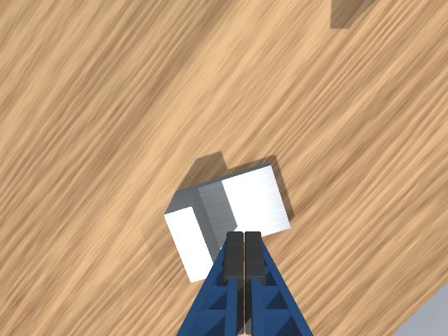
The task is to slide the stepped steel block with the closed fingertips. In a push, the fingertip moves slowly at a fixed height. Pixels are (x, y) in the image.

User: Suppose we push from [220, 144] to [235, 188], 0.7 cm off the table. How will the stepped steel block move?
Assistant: It slides, and turns clockwise by about 20° (seen from above).
